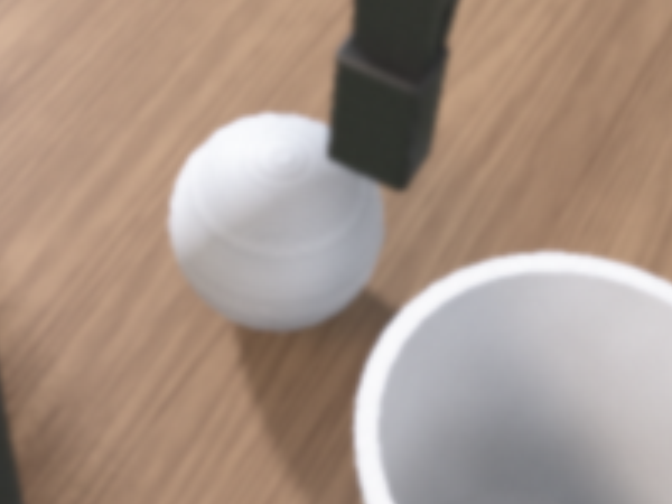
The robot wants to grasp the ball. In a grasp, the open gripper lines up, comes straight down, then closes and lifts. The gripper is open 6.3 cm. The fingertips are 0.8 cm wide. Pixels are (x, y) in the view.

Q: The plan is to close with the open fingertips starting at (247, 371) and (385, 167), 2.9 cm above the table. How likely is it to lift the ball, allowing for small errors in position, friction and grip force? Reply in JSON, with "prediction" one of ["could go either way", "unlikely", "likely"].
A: {"prediction": "could go either way"}
